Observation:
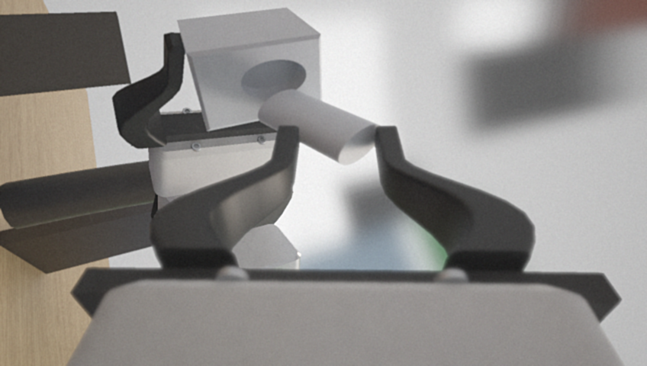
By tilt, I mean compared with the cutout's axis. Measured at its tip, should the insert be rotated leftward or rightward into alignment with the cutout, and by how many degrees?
Rightward, 24.5°
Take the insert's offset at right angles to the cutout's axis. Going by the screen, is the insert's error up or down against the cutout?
The error is down on the screen.
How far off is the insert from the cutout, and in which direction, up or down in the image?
8 mm down
